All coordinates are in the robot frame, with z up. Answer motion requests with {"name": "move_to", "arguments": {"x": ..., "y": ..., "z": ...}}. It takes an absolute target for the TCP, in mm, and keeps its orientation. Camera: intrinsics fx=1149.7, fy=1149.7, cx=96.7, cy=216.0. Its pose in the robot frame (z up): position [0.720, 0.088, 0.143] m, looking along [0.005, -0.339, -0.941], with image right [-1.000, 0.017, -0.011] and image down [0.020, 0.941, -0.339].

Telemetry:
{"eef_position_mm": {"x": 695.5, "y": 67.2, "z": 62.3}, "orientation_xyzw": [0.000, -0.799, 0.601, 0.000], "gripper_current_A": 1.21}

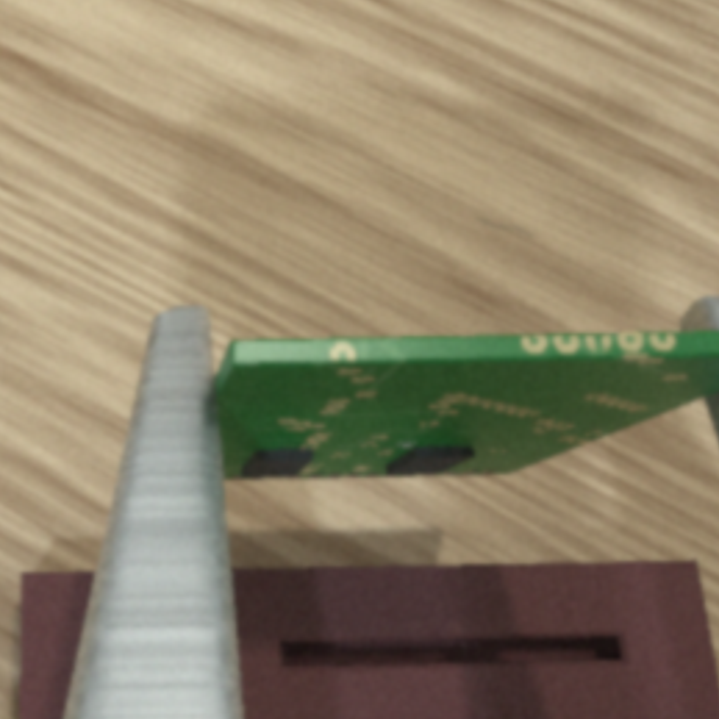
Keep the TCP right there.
{"name": "move_to", "arguments": {"x": 695.5, "y": 67.2, "z": 62.3}}
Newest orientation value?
[0.000, -0.799, 0.601, 0.000]
